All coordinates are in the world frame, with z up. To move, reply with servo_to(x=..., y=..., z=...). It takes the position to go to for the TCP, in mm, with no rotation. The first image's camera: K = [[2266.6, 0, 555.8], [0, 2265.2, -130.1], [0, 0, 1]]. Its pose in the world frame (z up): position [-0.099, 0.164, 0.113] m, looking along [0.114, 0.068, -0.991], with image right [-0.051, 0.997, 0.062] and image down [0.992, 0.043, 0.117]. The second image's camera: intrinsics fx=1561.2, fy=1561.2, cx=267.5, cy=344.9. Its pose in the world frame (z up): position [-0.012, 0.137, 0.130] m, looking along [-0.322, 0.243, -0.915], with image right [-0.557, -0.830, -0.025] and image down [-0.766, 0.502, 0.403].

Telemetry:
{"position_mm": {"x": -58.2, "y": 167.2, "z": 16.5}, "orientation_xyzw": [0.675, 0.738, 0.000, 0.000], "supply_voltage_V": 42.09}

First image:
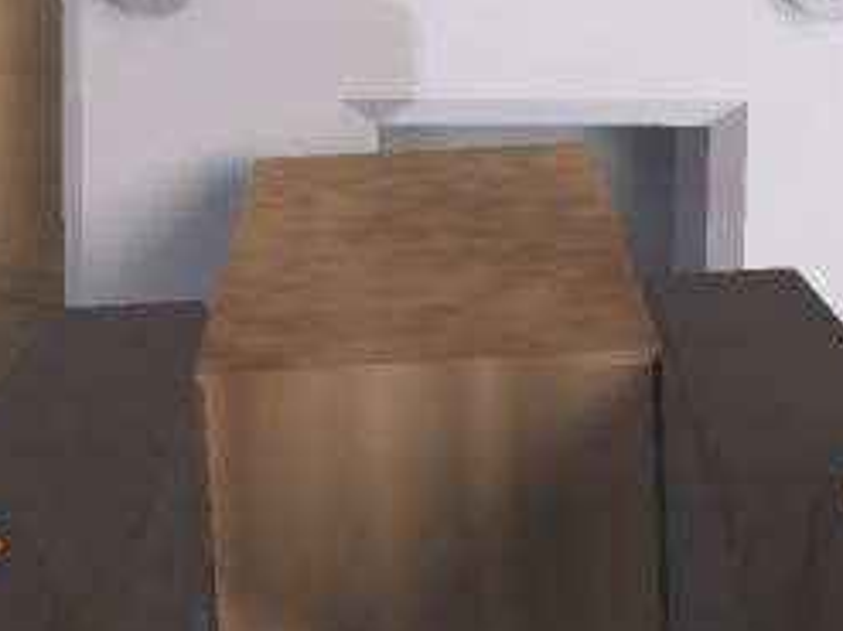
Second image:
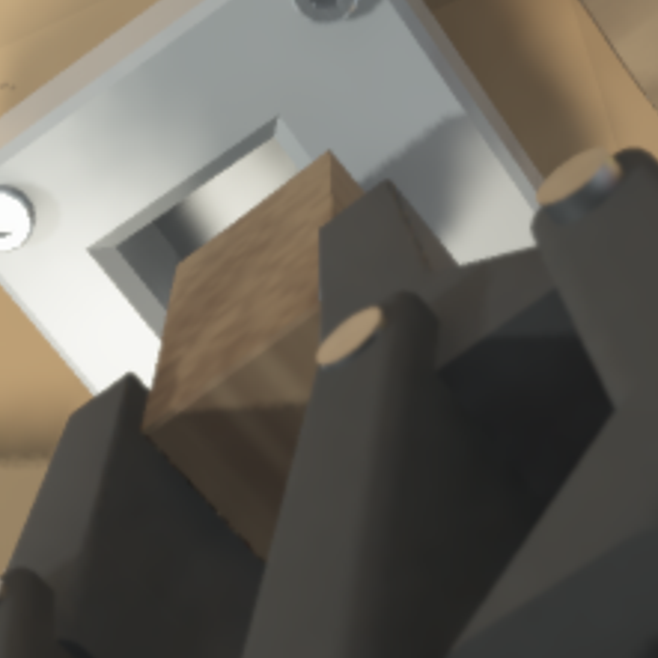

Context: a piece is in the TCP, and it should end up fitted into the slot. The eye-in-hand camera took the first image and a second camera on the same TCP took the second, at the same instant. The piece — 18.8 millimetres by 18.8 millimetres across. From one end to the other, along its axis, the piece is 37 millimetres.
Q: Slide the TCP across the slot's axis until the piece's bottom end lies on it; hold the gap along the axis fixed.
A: servo_to(x=-56.8, y=173.9, z=16.5)

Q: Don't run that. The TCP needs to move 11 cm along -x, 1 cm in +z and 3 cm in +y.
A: servo_to(x=-168.2, y=197.2, z=26.5)
